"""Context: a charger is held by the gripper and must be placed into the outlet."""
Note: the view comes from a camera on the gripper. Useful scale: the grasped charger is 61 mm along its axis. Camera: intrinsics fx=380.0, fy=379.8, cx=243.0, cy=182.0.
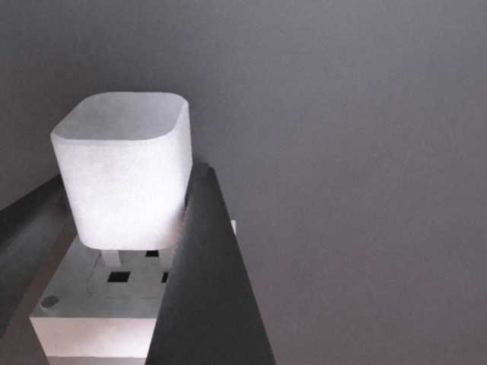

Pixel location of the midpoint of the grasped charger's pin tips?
(147, 249)
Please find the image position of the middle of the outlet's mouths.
(150, 260)
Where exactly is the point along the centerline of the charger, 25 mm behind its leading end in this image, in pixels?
(139, 201)
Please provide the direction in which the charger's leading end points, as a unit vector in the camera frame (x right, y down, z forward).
[-0.01, 0.85, 0.53]
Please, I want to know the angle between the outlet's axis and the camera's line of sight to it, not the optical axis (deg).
47
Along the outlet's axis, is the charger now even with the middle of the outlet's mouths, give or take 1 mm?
No
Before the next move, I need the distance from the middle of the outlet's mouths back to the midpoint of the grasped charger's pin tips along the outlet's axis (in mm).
7
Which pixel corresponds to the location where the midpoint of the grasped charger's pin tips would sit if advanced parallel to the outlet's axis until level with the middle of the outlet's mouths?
(149, 260)
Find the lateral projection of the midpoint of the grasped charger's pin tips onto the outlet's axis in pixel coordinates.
(148, 249)
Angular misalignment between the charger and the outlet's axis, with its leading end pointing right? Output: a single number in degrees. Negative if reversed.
0
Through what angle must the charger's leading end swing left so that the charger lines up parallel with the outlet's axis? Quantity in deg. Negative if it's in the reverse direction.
0
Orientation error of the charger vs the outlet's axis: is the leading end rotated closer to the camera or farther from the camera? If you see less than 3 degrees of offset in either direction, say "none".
none
